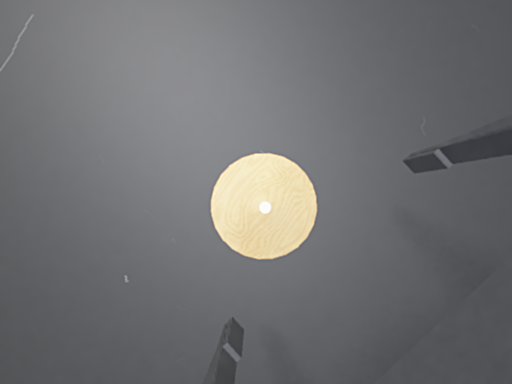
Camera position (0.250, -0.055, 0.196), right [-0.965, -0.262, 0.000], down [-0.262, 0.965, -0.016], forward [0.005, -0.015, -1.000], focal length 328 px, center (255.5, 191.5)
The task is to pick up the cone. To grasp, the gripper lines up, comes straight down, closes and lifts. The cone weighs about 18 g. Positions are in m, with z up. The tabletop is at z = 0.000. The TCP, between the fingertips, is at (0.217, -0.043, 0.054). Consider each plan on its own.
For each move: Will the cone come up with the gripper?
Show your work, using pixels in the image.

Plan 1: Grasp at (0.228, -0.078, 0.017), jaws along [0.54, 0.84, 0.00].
Open fingertips: (239, 229) and (373, 106)
Their height above the table: 0.017 m
Way in: clear.
The fingers overlap it by 0.010 m from their tips.
They meet a corner or a slope.
That's too steep for friction to hold.
Answer: No

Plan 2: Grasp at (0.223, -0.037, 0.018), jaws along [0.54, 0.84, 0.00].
Open fingertips: (227, 306) and (363, 181)
Their height above the table: 0.018 m
Way in: clear.
Between the pads: nothing. They close 0.010 m short of it.
Answer: No
